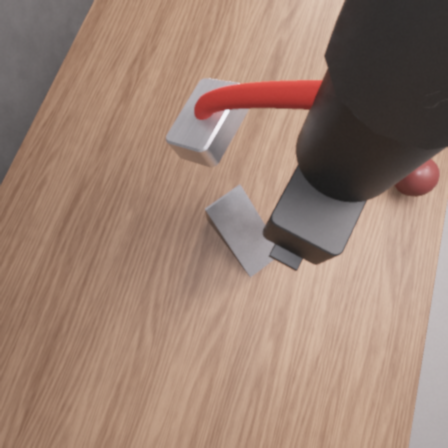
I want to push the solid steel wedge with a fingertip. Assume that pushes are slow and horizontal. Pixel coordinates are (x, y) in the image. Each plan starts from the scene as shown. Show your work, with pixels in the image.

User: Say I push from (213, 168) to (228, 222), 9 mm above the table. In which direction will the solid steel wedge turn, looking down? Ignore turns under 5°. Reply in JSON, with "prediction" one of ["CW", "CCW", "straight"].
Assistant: Center of mass: (238, 224)
Looking along the push, its line passes 9 mm right of the center of mass.
Pushing on the right turns it counterclockwise.
Answer: {"prediction": "CCW"}

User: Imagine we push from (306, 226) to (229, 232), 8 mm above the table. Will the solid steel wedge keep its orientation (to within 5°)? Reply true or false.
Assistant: Center of mass: (238, 224)
Looking along the push, its line passes 6 mm left of the center of mass.
Pushing on the left turns it clockwise.
Answer: false

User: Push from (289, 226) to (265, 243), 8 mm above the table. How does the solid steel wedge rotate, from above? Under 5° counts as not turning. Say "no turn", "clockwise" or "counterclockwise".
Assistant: Center of mass: (238, 224)
Looking along the push, its line passes 35 mm left of the center of mass.
Pushing on the left turns it clockwise.
Answer: clockwise

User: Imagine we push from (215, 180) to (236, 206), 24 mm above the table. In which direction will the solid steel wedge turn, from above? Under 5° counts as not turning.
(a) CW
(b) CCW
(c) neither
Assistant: Center of mass: (238, 224)
Looking along the push, its line passes 9 mm left of the center of mass.
Pushing on the left turns it clockwise.
Answer: a

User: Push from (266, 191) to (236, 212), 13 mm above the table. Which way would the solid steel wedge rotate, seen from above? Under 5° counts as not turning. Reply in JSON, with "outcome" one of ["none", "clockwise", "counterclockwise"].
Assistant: Center of mass: (238, 224)
Looking along the push, its line passes 13 mm right of the center of mass.
Pushing on the right turns it counterclockwise.
Answer: {"outcome": "counterclockwise"}

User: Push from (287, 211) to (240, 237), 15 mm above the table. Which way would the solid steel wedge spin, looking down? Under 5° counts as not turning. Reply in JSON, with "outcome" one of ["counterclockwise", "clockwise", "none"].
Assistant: Center of mass: (238, 224)
Looking along the push, its line passes 14 mm left of the center of mass.
Pushing on the left turns it clockwise.
Answer: {"outcome": "clockwise"}

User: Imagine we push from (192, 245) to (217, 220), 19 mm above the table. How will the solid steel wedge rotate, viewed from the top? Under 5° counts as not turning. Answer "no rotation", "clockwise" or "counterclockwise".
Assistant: Center of mass: (238, 224)
Looking along the push, its line passes 19 mm left of the center of mass.
Pushing on the left turns it clockwise.
Answer: clockwise
